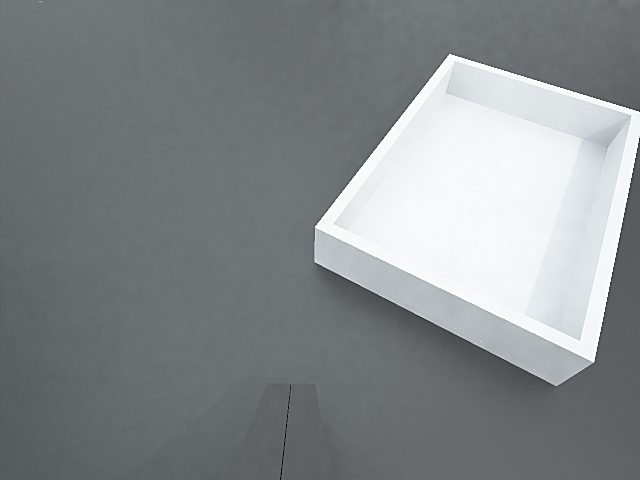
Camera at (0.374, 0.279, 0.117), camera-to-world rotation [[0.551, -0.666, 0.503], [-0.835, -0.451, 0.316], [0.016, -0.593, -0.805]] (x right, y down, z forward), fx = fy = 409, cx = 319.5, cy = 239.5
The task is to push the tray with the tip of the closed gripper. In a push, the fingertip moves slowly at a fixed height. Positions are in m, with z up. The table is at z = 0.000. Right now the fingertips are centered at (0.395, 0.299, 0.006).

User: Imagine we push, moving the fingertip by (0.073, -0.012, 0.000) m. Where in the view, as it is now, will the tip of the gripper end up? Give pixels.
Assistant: (446, 239)

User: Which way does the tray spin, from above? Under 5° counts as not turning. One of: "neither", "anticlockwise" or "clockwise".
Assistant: neither

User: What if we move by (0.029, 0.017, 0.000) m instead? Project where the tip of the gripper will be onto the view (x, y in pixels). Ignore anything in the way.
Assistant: (303, 292)

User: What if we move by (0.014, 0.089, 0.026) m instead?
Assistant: (71, 165)

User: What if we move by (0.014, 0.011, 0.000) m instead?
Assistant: (289, 340)

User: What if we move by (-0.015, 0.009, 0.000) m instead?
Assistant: (225, 441)
